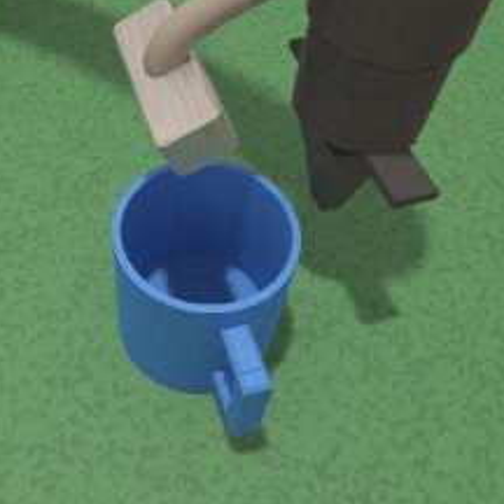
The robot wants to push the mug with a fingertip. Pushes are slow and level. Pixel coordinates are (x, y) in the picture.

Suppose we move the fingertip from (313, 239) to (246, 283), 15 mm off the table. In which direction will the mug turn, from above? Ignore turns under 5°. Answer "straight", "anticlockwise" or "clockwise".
straight
